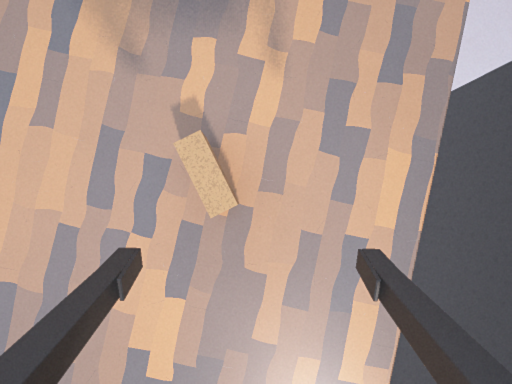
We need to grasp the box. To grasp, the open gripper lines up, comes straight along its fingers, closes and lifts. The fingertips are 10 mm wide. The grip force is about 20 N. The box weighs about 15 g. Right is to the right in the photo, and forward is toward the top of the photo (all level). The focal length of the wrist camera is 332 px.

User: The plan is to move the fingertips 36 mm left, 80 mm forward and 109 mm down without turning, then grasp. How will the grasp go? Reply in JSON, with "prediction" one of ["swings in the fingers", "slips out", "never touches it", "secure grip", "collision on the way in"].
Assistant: {"prediction": "slips out"}

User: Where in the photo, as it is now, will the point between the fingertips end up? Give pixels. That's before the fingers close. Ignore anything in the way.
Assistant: (205, 131)

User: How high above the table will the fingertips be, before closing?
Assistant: 35 mm

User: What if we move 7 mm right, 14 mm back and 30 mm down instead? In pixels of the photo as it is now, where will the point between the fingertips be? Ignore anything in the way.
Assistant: (262, 271)

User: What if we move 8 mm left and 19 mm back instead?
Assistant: (233, 298)

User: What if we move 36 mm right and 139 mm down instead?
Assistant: (290, 227)

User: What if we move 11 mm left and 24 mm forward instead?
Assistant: (226, 206)

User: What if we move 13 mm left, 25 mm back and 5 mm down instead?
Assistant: (222, 306)

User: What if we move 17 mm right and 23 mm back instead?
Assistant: (285, 306)

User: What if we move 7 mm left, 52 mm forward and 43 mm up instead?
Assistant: (230, 130)

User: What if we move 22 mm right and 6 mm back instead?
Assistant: (295, 270)
